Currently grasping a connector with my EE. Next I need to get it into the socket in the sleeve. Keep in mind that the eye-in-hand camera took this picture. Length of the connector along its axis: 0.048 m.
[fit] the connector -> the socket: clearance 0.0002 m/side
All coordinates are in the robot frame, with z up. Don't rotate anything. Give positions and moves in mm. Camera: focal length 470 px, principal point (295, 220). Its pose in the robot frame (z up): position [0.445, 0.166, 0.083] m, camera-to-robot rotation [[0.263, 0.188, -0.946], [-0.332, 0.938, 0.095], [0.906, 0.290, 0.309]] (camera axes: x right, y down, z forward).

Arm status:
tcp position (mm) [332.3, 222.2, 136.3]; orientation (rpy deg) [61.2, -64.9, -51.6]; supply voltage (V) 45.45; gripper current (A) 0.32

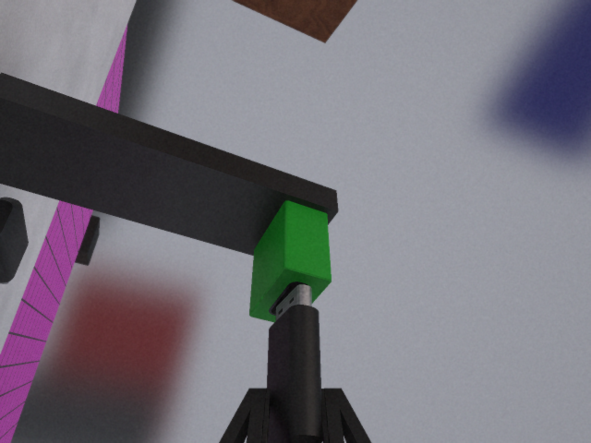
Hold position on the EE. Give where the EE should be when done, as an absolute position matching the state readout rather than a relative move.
[332.3, 222.2, 136.3]

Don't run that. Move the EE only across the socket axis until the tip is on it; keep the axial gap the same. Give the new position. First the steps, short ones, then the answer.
Now at [332.3, 222.2, 136.3]
Move by [-1.9, 2.4, -0.2]
x: 332.3 - 1.9 = 330.4
y: 222.2 + 2.4 = 224.6
z: 136.3 - 0.2 = 136.1
Answer: [330.4, 224.6, 136.1]
